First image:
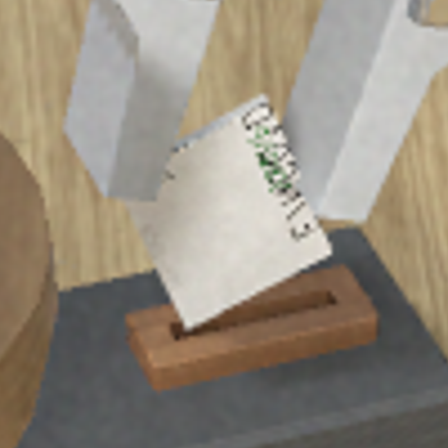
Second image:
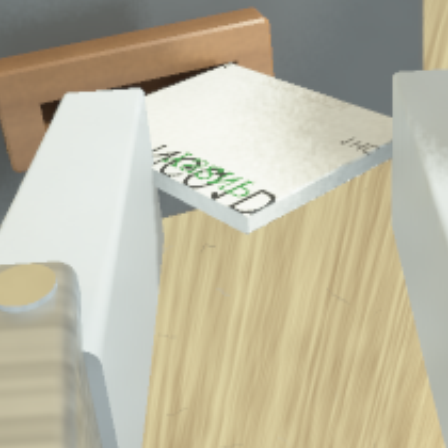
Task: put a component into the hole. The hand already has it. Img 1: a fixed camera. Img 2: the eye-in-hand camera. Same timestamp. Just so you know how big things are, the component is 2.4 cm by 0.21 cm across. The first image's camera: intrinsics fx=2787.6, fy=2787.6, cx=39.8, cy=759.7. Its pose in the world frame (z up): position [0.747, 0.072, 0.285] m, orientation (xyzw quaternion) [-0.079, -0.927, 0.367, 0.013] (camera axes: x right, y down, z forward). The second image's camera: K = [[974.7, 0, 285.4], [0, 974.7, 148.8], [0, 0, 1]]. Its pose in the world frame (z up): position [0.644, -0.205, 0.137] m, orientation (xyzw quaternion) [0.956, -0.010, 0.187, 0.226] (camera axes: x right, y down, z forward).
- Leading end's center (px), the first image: (257, 288)
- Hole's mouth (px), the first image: (252, 313)
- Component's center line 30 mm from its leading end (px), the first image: (193, 148)
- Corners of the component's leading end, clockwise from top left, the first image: (183, 321), (327, 245), (332, 254), (187, 330)
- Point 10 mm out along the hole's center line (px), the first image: (253, 259)
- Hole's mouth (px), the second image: (143, 95)
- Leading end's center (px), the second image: (154, 100)
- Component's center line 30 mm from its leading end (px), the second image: (325, 171)
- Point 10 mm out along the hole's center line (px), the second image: (164, 127)
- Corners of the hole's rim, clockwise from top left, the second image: (39, 103), (237, 60), (240, 87), (45, 132)
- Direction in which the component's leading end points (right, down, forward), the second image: [-0.67, -0.27, 0.69]
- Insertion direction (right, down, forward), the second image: [-0.36, -0.43, 0.83]
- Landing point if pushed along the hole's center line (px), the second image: (142, 81)
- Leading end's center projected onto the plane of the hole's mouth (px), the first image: (256, 321)
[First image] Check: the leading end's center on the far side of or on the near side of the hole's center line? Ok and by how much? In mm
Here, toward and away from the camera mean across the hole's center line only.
Near side, 2 mm
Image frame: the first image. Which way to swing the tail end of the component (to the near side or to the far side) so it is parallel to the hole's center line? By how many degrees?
Far side, 11°
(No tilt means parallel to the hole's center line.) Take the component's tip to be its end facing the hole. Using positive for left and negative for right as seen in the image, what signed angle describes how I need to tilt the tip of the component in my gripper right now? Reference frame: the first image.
18°
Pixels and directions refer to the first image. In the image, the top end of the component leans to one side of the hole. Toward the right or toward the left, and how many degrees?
Toward the left, 18°
